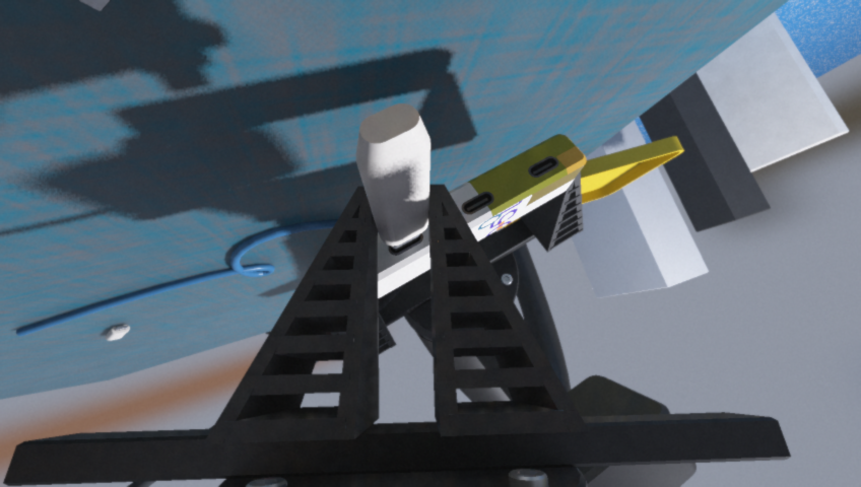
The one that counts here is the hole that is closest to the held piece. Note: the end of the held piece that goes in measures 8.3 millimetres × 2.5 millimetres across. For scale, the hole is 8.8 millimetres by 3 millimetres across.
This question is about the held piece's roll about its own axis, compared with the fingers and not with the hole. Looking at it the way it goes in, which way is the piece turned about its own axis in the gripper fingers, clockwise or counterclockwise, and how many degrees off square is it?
29.3° counterclockwise
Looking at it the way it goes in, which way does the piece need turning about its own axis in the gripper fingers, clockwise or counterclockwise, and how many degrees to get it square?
29.3° clockwise
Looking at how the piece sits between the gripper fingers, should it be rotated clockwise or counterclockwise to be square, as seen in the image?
Clockwise
